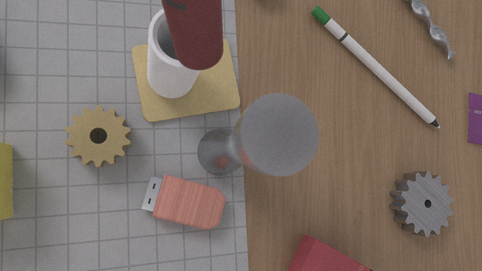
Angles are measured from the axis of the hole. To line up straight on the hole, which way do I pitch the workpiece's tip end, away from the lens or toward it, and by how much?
Away from the lens, 9°
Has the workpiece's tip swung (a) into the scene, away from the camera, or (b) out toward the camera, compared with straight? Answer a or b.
b
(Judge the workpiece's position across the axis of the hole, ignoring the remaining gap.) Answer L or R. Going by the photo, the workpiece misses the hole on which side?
R
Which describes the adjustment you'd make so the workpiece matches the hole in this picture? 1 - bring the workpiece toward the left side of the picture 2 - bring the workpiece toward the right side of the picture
1
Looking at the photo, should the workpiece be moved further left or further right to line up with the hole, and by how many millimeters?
Further left, 9.2 mm
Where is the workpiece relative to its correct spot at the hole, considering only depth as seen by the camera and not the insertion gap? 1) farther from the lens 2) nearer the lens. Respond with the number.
2
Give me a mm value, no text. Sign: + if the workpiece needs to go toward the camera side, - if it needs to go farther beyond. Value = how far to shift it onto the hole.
-5.3
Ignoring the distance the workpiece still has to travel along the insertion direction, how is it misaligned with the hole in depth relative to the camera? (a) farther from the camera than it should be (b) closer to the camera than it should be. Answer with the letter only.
b
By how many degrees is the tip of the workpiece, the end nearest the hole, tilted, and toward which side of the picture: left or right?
17° to the right
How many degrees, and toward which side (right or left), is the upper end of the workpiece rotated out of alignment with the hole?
17° to the left
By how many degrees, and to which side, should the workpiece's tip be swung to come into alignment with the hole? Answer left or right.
17 degrees, left
